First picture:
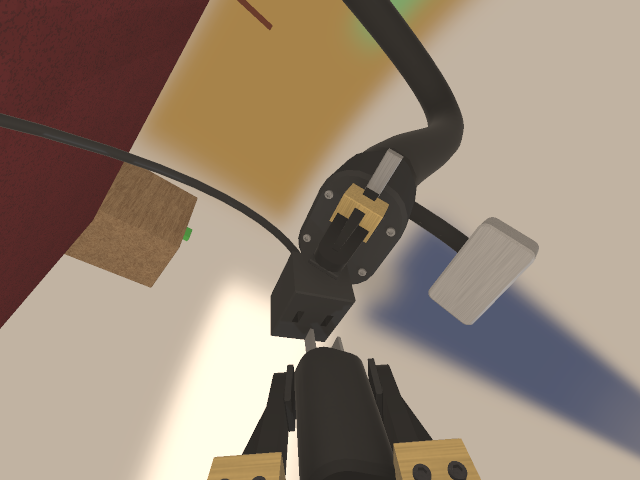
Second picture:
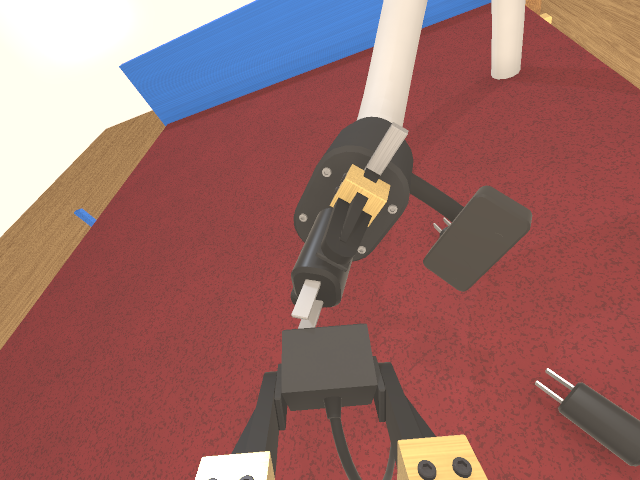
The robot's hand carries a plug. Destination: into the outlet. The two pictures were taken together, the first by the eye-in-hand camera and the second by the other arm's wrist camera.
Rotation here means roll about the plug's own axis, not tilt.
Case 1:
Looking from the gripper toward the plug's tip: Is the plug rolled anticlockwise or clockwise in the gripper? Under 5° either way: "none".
clockwise
